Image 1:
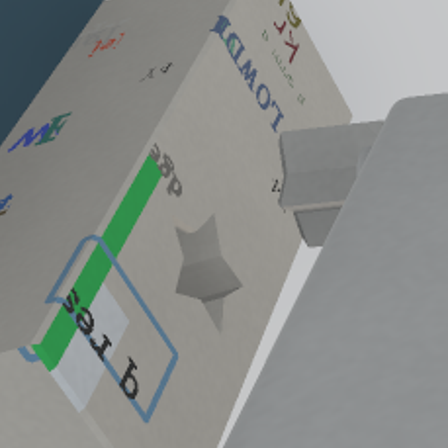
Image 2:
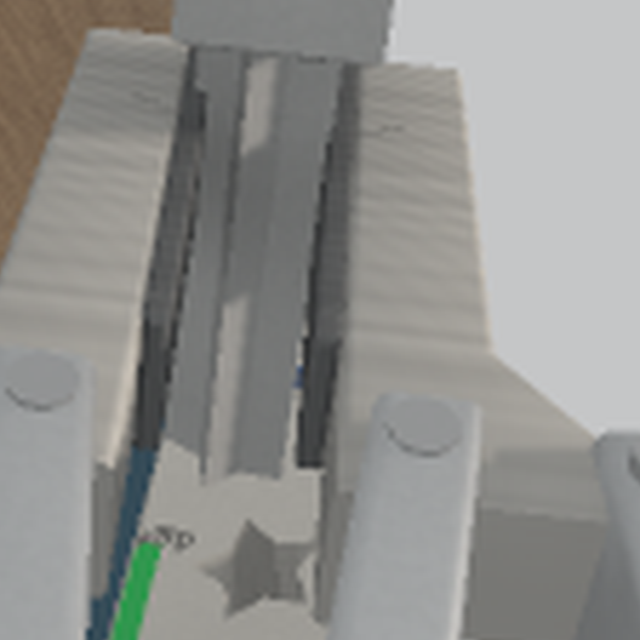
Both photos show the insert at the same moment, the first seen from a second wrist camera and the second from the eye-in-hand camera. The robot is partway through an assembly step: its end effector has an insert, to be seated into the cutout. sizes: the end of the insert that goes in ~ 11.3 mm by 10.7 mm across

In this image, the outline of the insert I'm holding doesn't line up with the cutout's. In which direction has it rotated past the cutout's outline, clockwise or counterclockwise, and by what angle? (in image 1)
Counterclockwise, 4.5°.
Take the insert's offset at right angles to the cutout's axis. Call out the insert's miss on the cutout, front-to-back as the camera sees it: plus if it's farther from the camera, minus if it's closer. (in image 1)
+4 mm
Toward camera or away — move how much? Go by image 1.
4 mm toward the camera.
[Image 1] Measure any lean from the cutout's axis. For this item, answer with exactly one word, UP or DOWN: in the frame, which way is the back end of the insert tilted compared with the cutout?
DOWN
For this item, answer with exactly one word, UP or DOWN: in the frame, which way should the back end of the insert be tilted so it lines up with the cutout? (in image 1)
UP
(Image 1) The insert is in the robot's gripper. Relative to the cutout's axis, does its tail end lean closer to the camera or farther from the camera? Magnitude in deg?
4.5° farther
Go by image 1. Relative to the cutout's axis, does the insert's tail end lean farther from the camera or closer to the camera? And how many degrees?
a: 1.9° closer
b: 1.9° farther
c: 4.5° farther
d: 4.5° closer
c
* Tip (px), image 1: [294, 183]
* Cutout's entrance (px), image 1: [205, 268]
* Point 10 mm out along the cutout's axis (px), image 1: [302, 241]
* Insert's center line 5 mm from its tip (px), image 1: [346, 178]
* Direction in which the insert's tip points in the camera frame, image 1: [-0.98, 0.10, 0.18]
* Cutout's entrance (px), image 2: [257, 568]
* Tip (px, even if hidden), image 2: [229, 449]
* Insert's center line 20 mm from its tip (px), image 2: [249, 282]
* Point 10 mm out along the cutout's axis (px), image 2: [248, 489]
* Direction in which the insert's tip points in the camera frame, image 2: [-0.09, 0.77, 0.63]
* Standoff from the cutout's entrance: 9 mm
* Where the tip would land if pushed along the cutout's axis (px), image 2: [238, 520]
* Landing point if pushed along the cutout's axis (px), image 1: [209, 208]
